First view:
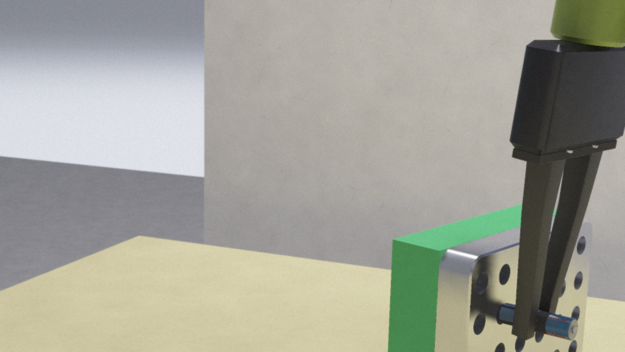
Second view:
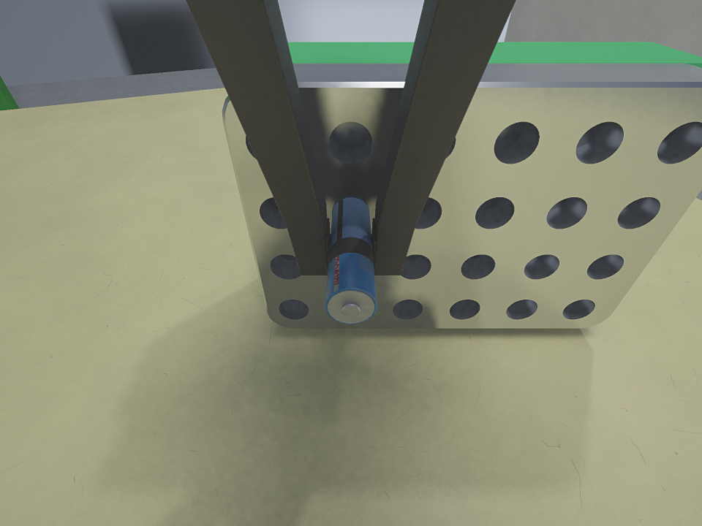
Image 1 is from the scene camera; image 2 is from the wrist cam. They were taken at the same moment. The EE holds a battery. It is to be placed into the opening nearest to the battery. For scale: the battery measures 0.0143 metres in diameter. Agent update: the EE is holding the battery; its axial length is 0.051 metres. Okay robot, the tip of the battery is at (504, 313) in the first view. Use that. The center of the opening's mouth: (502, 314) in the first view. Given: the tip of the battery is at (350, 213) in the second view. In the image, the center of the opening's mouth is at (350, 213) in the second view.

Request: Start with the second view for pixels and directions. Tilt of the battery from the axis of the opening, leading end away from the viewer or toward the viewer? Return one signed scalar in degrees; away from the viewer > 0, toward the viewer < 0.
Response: 2
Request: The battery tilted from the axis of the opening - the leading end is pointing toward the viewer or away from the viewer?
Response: away
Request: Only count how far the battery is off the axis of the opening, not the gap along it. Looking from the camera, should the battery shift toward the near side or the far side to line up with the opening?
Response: Far side
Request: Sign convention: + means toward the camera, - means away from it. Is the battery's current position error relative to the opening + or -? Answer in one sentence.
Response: The error is +.
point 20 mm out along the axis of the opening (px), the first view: (528, 321)
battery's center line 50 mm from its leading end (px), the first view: (573, 329)
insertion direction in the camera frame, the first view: [-0.73, -0.14, 0.67]
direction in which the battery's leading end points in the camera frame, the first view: [-0.73, -0.10, 0.68]
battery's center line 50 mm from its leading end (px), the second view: (351, 307)
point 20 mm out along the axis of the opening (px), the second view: (350, 245)
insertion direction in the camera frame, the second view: [0.00, -0.66, 0.75]
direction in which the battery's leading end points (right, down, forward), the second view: [0.00, -0.63, 0.78]
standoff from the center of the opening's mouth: 1.8 mm
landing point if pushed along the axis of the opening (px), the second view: (350, 210)
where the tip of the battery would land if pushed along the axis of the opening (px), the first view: (502, 312)
